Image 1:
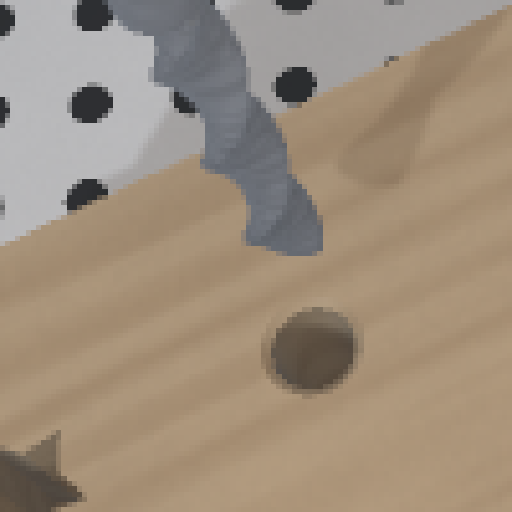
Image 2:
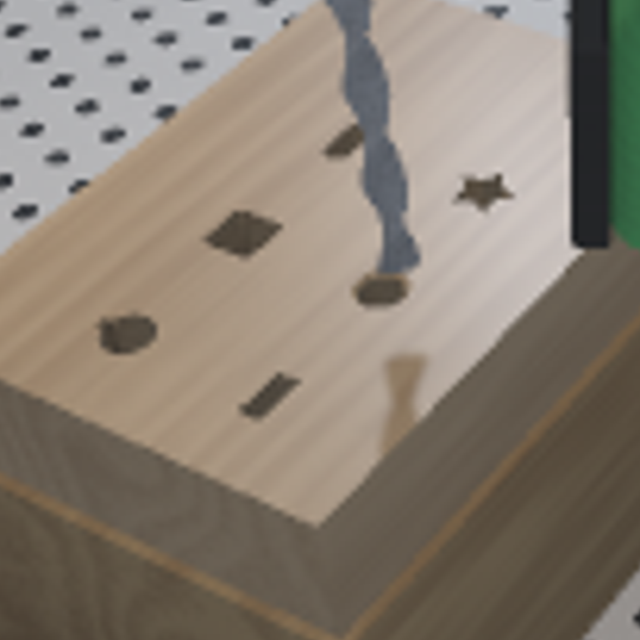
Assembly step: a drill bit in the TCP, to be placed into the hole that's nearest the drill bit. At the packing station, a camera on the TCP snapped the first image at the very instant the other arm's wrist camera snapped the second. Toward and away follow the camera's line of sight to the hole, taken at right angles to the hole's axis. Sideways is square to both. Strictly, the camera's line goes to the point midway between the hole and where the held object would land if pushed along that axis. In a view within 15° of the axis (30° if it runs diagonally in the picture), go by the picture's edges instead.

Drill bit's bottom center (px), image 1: (287, 238)
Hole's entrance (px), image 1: (312, 345)
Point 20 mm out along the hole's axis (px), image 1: (247, 244)
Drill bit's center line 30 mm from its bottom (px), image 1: (189, 50)
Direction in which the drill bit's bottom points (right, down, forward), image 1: [0.00, 0.43, 0.90]
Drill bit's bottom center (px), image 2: (399, 266)
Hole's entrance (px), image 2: (381, 288)
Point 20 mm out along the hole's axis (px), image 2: (359, 155)
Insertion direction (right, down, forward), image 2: [0.06, 0.75, 0.65]
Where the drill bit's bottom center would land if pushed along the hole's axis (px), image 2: (406, 311)
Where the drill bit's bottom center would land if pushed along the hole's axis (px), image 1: (307, 273)
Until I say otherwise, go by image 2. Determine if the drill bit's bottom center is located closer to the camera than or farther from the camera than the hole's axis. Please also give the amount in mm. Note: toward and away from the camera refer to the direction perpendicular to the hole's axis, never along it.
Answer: Closer, 4.6 mm
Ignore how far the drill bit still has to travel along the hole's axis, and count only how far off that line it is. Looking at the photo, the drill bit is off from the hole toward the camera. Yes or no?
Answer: Yes
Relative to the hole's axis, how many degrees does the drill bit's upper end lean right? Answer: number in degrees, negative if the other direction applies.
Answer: -1.7
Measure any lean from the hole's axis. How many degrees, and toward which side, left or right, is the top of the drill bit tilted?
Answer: 1.7 degrees, left
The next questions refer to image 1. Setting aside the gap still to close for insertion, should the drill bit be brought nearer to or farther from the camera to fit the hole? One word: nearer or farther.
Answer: nearer
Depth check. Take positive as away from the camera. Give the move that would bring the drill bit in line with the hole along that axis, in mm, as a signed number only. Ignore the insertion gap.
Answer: -4.7
